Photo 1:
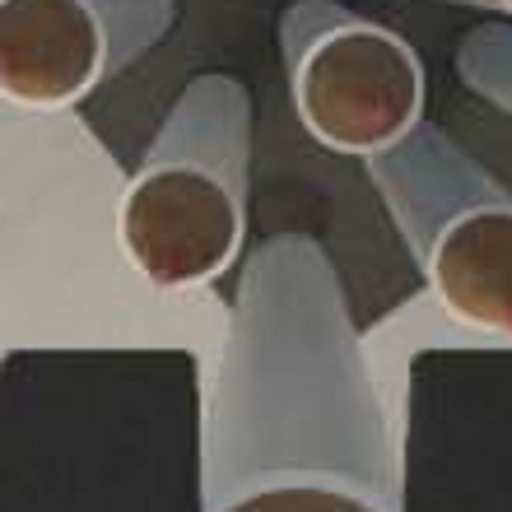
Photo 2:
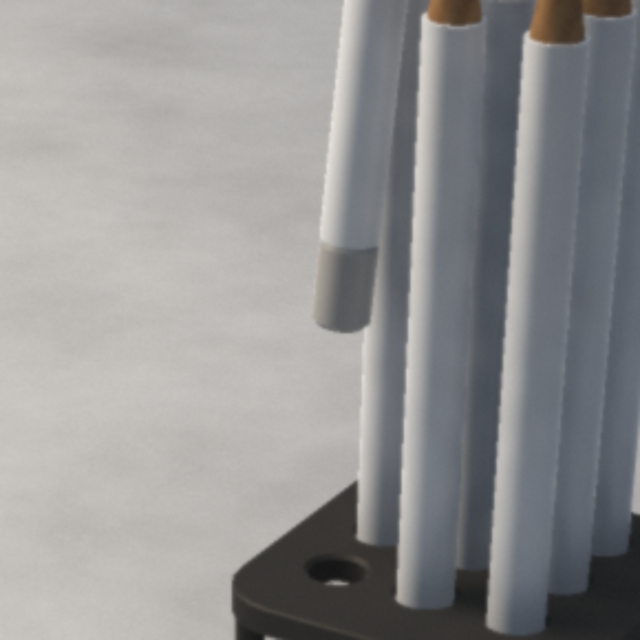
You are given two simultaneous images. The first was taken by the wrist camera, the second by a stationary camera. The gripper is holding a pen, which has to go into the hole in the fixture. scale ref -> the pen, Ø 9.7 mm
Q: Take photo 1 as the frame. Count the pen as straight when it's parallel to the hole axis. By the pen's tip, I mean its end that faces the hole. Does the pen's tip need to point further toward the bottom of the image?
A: No
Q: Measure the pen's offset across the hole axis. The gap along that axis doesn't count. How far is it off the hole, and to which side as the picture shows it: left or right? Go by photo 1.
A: 1.0 mm to the left
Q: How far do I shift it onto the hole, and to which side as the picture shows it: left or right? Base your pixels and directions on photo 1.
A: 1.0 mm to the right
